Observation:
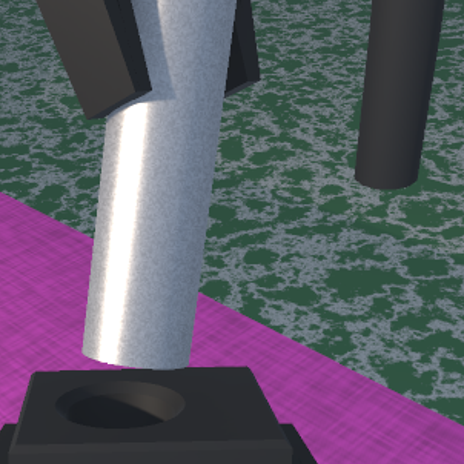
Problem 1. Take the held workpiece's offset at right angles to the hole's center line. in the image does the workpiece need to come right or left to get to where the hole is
left

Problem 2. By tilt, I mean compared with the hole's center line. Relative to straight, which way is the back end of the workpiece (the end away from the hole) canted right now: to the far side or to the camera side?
Far side

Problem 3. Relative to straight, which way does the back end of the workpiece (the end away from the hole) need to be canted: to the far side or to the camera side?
Camera side

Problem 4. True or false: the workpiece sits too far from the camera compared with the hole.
False

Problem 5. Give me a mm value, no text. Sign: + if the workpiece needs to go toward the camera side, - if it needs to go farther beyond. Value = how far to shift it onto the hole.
-3.6

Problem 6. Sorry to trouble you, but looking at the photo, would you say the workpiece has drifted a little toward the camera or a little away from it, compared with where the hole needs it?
toward

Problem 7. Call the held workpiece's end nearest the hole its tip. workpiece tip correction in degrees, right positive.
8

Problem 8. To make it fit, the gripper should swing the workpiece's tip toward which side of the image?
Right
